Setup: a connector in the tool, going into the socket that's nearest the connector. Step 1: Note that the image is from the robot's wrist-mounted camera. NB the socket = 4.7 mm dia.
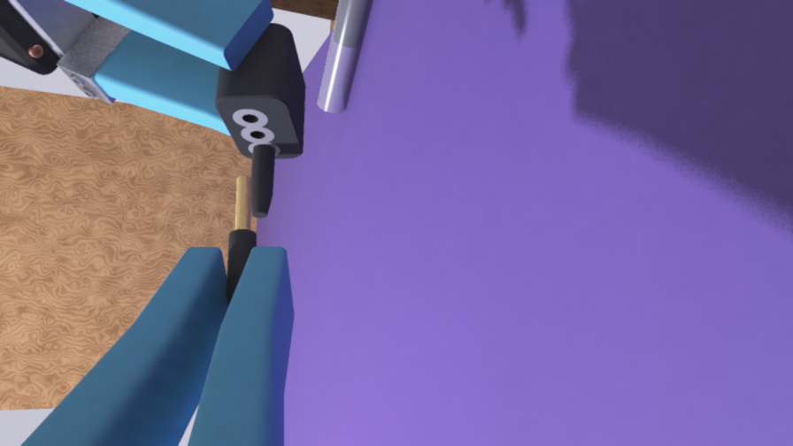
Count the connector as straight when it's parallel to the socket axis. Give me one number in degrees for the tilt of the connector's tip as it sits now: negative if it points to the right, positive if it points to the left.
+3°
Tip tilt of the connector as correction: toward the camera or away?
As correction, the tip should be tilted 7° toward the camera.
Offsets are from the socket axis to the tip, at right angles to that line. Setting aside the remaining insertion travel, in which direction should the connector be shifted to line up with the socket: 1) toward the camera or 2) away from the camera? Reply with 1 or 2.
2
